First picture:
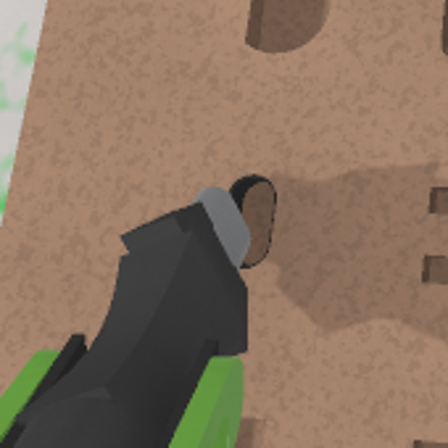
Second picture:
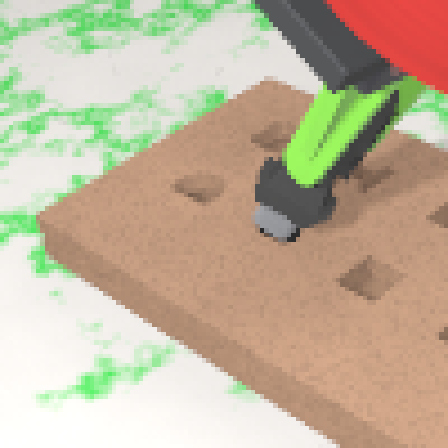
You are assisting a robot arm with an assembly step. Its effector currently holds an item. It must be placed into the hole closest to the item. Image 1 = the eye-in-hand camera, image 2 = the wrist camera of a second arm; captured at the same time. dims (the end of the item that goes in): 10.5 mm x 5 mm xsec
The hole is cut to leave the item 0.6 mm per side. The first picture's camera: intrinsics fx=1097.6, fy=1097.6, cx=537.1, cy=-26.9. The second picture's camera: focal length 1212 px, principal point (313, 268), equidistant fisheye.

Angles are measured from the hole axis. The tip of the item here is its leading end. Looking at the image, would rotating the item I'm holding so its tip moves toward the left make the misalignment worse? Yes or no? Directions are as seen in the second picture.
Yes

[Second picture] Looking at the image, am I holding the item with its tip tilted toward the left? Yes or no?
Yes

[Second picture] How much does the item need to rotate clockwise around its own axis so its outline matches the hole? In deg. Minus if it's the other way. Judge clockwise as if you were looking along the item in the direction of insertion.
24

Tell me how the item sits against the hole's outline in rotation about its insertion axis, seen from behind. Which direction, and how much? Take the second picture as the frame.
Counterclockwise, 24 degrees

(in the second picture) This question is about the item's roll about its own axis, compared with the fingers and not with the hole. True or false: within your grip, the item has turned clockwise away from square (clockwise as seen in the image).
False

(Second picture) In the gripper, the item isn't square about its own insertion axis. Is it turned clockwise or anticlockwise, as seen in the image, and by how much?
anticlockwise, 24°

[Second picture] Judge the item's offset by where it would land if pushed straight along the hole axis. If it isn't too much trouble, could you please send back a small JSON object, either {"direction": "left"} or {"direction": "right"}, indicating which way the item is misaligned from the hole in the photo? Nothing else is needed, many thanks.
{"direction": "left"}

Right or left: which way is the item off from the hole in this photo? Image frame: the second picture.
It's off to the left.

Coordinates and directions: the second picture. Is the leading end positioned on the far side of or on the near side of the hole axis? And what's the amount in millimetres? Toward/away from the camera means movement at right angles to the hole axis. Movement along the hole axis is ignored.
Near side, 2 mm

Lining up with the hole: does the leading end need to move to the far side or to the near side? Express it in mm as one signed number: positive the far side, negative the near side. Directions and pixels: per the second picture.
2

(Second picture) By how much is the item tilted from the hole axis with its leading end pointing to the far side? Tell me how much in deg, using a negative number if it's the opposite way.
24

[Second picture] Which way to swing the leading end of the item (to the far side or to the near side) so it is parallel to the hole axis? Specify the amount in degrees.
Near side, 24°
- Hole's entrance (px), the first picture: (248, 221)
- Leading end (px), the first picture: (224, 218)
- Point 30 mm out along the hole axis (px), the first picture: (158, 202)
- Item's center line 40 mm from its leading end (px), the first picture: (114, 428)
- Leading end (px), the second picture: (271, 225)
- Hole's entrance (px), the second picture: (279, 230)
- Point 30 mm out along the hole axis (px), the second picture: (264, 127)
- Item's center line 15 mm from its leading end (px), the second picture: (294, 192)
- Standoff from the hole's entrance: 3 mm
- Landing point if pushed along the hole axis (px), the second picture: (272, 235)
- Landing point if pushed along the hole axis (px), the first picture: (231, 220)

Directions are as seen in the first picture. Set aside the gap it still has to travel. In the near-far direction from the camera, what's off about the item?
It's too far from the camera.

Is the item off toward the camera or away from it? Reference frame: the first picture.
away
